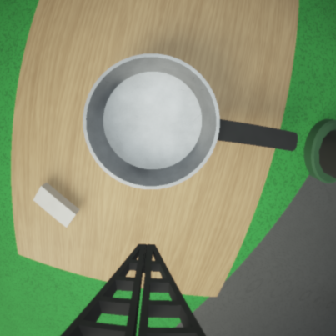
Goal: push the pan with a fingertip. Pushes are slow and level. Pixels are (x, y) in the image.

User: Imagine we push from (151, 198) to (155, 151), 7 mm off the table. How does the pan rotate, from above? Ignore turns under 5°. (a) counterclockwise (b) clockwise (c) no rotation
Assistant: c
